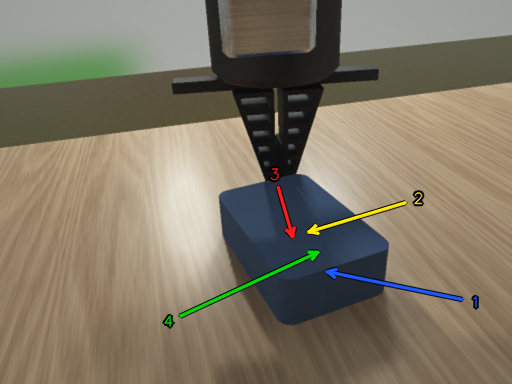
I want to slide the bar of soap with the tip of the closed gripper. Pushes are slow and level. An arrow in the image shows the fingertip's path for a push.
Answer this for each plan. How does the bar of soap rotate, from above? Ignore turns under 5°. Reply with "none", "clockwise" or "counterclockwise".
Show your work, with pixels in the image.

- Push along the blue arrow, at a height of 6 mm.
Center of mass: (295, 237)
Path: (461, 299) to (327, 271)
Looking along the push, its line passes 12 mm left of the center of mass.
Pushing on the left turns it clockwise.
Answer: clockwise
